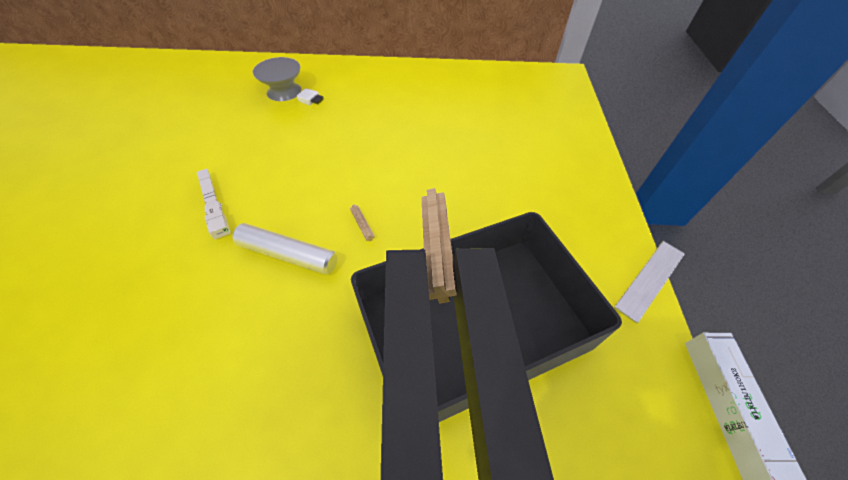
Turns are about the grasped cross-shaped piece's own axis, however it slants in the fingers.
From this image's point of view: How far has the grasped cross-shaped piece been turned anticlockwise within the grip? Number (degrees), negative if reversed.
15
